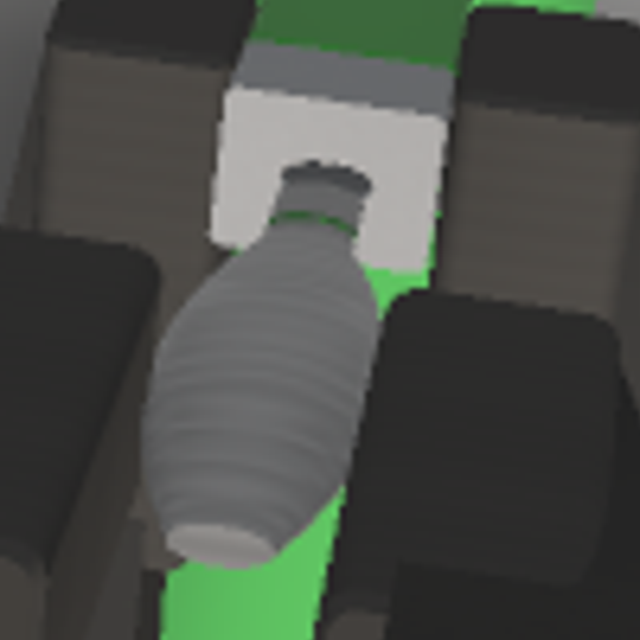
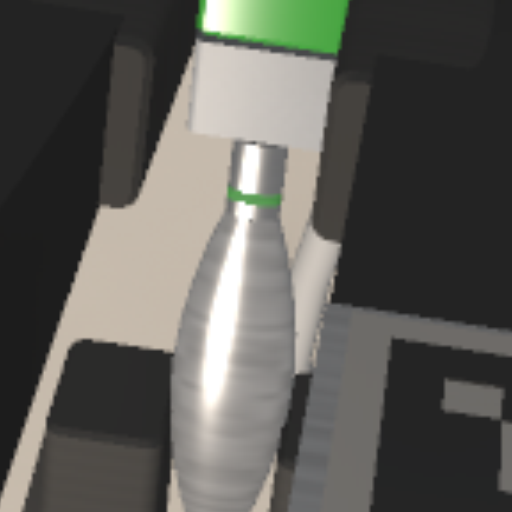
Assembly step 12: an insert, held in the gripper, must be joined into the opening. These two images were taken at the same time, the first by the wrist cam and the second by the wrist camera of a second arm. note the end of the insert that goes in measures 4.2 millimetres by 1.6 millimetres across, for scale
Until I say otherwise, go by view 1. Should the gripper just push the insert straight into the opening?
Yes. It's lined up and straight, so slide it straight in.
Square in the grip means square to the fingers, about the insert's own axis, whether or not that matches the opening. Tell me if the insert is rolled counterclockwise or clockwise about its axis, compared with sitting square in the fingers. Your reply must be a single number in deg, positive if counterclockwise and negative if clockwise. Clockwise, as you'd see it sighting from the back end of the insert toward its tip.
0
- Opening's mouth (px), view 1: x=326, y=181
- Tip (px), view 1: x=321, y=198
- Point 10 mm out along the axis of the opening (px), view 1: x=306, y=250
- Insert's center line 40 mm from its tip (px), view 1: x=223, y=535
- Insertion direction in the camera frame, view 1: [0.08, -0.38, 0.92]
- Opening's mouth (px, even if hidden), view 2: x=264, y=111
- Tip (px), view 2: x=261, y=139
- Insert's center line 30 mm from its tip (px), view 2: x=225, y=434
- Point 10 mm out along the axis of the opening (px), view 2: x=251, y=217
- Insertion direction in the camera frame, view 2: [0.12, -0.85, -0.51]
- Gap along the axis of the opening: 3 mm
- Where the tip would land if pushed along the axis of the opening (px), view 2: x=264, y=111
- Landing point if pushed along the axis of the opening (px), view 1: x=326, y=181
